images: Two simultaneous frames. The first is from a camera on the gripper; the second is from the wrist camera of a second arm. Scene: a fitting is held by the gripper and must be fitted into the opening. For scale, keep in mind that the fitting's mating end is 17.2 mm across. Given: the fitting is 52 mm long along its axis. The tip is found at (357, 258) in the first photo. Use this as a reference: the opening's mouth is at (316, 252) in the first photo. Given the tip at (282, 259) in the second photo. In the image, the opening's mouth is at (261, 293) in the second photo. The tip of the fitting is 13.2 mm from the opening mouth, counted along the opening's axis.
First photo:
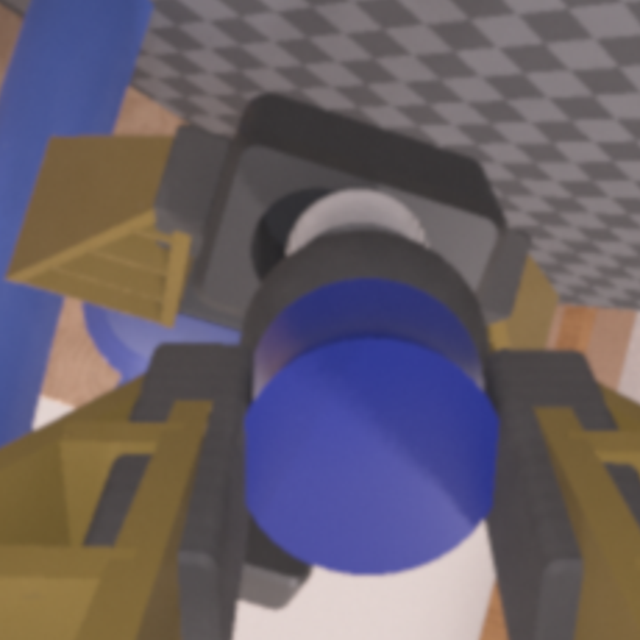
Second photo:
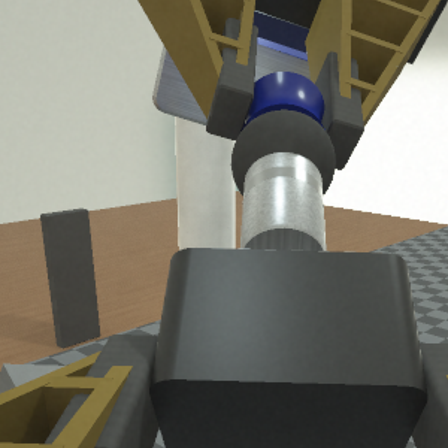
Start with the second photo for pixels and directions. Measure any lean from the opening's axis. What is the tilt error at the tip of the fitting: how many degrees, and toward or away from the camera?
1.9° toward the camera
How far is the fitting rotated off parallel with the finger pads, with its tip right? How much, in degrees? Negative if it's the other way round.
-0.4
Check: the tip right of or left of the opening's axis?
right
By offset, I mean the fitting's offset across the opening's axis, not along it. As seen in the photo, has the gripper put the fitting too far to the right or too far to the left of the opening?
It has put it too far to the right.
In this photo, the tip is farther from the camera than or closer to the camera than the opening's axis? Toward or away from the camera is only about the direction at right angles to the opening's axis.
farther
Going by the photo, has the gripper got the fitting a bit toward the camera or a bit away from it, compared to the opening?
A bit away from the camera, 5.3 mm.
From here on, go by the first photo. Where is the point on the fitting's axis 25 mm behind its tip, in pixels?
(362, 334)
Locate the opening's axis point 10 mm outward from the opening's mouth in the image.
(314, 278)
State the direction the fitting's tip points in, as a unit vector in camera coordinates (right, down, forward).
[0.00, -0.39, 0.92]
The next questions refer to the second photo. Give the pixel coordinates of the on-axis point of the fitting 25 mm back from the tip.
(283, 179)
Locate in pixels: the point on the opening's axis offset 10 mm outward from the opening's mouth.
(263, 251)
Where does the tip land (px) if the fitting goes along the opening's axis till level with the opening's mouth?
(282, 311)
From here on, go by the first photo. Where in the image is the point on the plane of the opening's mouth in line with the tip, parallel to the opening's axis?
(356, 224)
